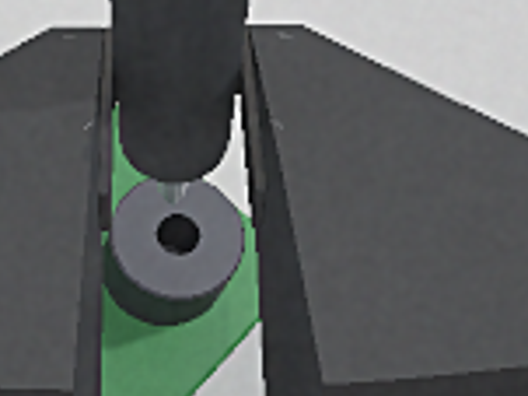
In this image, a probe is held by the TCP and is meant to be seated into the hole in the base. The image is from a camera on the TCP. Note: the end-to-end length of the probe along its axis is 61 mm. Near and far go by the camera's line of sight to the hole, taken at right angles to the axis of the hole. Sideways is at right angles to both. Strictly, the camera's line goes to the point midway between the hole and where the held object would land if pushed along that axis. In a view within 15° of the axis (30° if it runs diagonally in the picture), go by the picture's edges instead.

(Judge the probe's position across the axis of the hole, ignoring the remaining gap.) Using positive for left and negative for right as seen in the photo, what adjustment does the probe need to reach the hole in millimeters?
-2.2 mm
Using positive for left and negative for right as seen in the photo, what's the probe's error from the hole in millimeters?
+2.2 mm
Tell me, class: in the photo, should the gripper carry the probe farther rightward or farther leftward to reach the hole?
It should carry it farther rightward.
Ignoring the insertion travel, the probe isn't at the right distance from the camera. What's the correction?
Move it farther from the camera.
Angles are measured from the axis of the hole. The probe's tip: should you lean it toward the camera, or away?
toward
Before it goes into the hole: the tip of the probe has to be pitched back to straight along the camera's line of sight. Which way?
Toward the lens
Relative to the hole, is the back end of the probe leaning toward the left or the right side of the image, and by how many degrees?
Toward the left side, 6.8 degrees
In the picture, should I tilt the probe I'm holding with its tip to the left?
Yes
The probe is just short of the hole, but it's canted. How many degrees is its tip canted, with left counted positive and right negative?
-6.8°
